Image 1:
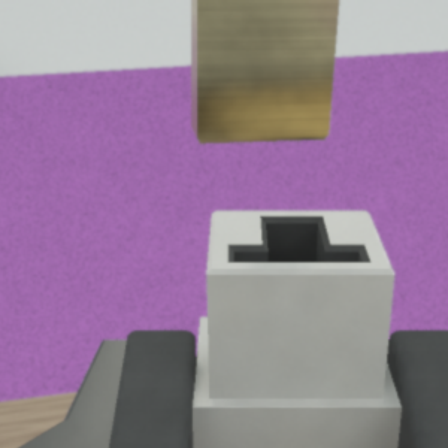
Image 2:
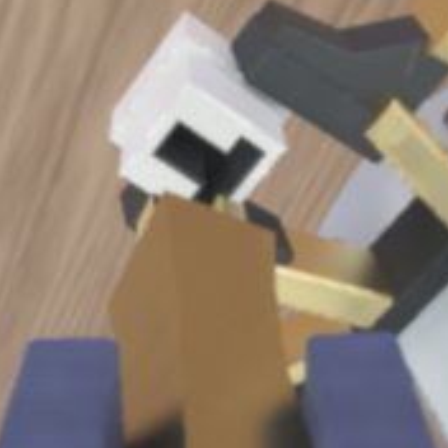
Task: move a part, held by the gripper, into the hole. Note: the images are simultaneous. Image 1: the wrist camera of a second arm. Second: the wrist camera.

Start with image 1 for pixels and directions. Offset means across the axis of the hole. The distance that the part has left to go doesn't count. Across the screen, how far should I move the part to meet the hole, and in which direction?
4 mm to the right
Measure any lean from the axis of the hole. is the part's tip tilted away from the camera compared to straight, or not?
yes
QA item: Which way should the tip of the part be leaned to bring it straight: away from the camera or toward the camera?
The tip should be leaned 2.4° toward the camera.
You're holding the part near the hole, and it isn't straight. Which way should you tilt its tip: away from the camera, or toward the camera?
toward
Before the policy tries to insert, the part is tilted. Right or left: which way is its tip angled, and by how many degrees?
Left, 1.5 degrees
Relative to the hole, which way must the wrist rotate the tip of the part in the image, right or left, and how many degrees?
Right, 1.5 degrees
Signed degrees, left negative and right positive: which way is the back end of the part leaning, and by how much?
+1.5°
